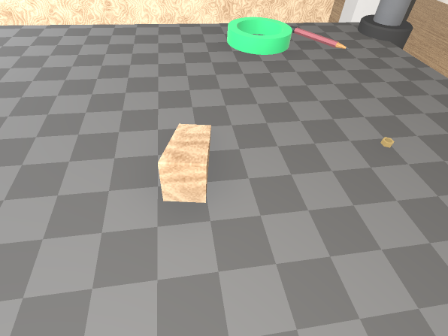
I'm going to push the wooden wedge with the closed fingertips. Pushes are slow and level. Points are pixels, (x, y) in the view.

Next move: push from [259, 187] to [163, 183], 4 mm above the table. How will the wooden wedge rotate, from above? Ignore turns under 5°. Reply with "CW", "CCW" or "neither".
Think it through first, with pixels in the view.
In the view, it goes mostly left.
The center of mass is at [188, 158]. Projected to the push's height, it's at [188, 166].
The push's line passes below the center of mass.
Pushing left, below the center of mass, turns it clockwise.
Answer: CW
